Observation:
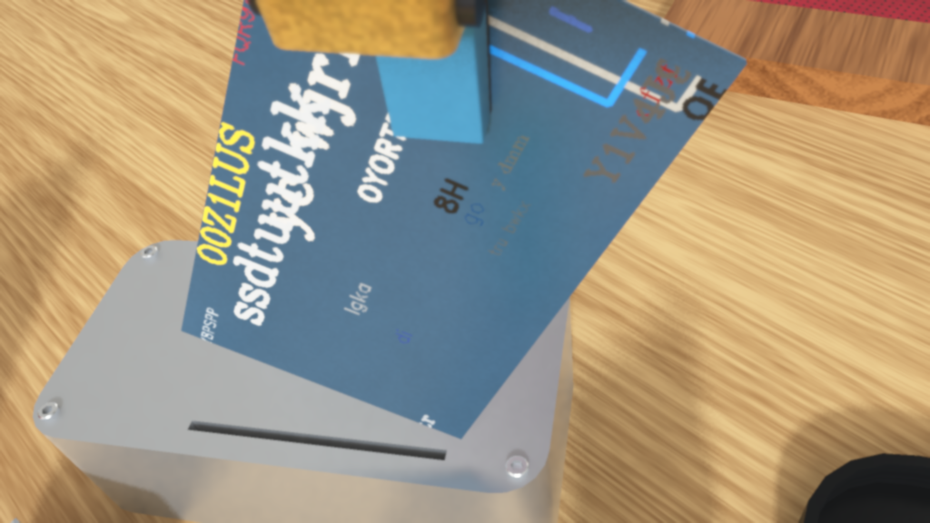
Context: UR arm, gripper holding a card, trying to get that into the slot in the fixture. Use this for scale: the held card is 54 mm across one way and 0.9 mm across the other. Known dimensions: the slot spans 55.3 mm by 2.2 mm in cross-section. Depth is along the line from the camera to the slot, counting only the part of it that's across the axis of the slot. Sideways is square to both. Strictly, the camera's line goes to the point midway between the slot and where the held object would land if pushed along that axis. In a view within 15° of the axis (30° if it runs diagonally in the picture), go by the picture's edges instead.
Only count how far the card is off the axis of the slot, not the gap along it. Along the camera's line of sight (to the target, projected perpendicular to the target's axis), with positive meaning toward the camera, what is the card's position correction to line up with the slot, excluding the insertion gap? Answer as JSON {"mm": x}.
{"mm": -4.0}
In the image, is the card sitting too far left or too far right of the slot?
Right
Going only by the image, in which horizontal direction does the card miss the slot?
Rightward
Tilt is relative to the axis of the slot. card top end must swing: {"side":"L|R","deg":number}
{"side":"L","deg":25}
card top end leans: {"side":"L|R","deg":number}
{"side":"R","deg":25}
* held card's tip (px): (325, 385)
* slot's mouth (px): (312, 439)
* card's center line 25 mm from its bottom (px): (362, 302)
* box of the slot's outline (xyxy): [188, 420, 446, 460]
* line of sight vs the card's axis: 34°
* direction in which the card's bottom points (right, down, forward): [-0.36, 0.63, 0.68]
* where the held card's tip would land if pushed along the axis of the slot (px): (350, 438)
